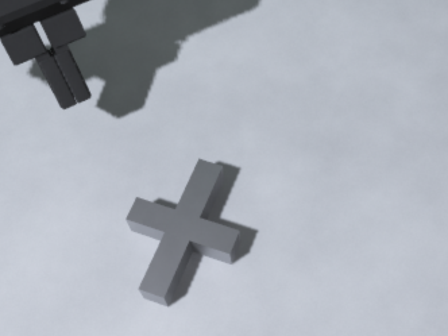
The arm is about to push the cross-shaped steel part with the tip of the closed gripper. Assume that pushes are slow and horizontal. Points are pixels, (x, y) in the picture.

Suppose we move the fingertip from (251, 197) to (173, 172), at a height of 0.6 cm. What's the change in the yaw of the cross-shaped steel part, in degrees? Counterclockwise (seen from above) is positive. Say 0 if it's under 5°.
45
